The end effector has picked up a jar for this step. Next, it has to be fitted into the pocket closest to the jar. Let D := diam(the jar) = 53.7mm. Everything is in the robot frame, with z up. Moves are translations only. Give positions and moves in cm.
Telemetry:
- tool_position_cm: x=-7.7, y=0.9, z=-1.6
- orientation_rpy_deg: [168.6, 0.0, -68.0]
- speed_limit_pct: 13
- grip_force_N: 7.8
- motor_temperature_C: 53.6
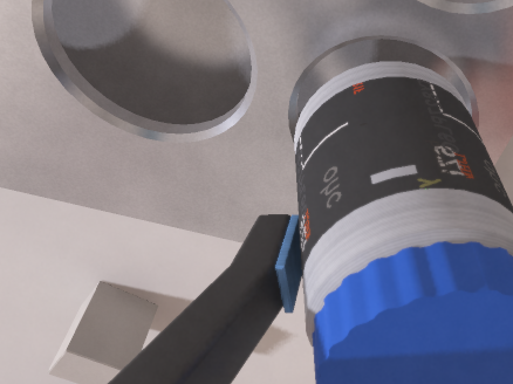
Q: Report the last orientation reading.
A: [168.6, 0.0, -68.0]
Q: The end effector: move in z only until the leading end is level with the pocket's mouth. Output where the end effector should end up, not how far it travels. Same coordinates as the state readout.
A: x=-7.7, y=0.9, z=-2.4
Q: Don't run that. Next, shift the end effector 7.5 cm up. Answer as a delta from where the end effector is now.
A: x=0.0, y=0.0, z=7.5
